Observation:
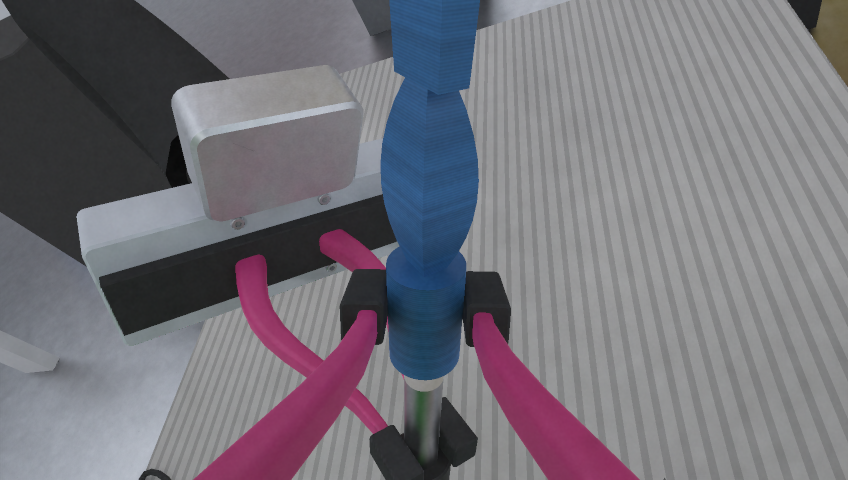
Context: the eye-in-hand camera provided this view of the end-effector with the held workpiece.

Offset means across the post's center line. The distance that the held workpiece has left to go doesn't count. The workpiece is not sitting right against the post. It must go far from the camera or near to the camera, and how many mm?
Far from the camera, by 5.4 mm.
